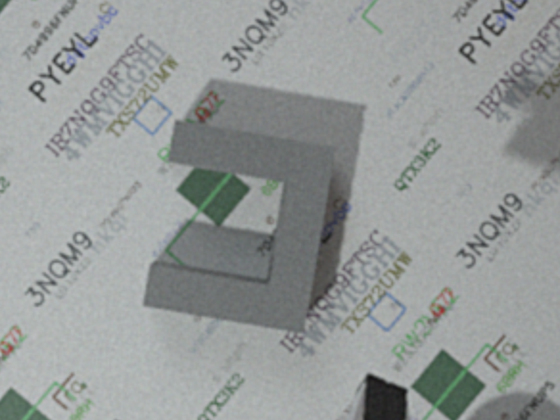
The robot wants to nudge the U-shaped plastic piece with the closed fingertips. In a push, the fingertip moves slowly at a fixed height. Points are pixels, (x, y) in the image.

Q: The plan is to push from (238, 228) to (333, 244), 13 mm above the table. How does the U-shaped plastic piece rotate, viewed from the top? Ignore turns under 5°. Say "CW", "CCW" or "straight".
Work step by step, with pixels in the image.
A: In the image, it goes mostly right.
The center of mass is at (253, 227).
The push's line passes through the center of mass.
Pushing right, through the center of mass, slides it with almost no turn.
Answer: straight
